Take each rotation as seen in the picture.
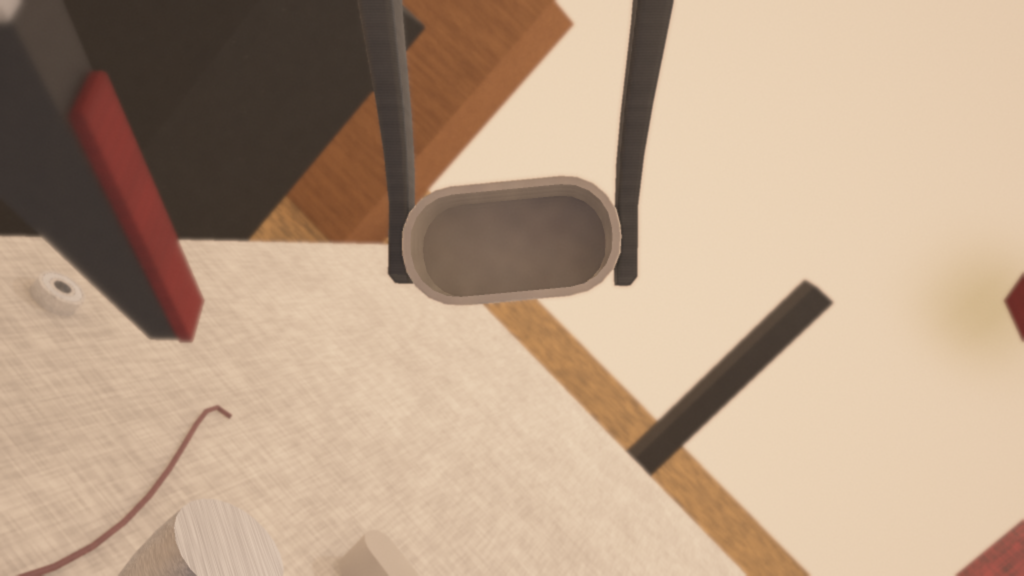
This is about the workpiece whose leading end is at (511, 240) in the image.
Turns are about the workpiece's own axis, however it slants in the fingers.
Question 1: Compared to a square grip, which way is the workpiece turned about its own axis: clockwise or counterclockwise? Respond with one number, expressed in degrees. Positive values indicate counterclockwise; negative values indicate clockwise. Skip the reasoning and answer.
+6
